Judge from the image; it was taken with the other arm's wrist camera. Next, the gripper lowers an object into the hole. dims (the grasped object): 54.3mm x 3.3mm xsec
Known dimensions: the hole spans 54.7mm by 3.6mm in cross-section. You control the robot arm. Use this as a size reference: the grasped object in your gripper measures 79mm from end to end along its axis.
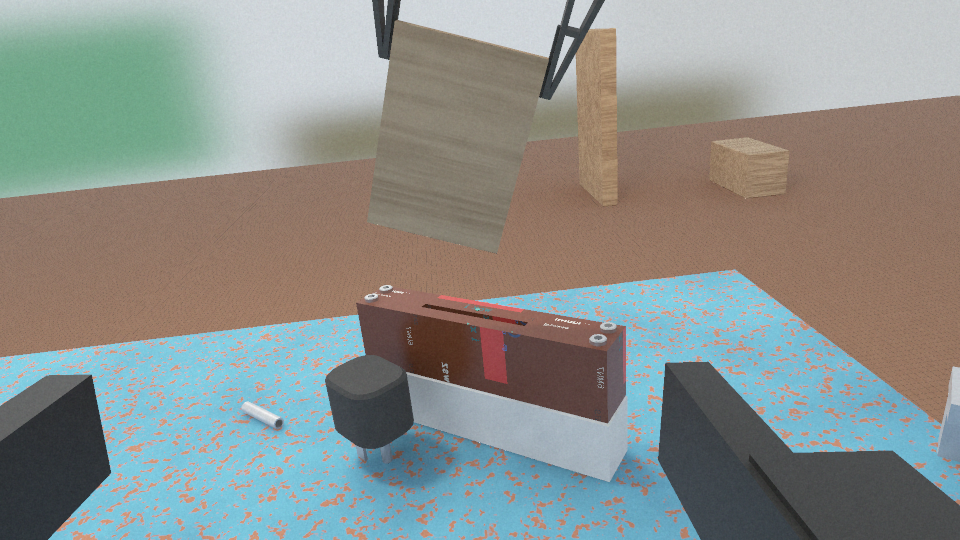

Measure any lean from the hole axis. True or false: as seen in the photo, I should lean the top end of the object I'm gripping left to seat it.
True

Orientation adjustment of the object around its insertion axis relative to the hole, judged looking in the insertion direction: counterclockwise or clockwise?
clockwise

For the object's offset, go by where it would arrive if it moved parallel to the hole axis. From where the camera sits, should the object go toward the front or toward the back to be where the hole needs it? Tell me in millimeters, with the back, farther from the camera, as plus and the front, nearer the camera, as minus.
+9.7 mm

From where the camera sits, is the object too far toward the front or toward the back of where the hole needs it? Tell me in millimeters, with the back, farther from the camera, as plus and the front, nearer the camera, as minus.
-9.7 mm

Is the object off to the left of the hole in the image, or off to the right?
It's off to the left.

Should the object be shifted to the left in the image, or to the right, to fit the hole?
It should be shifted to the right.

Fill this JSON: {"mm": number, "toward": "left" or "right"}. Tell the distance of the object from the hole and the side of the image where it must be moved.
{"mm": 13.0, "toward": "right"}

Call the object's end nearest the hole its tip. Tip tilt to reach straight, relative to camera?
11.0° toward the camera.

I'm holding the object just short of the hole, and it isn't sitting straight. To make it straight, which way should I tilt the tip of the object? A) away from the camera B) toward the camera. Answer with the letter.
B
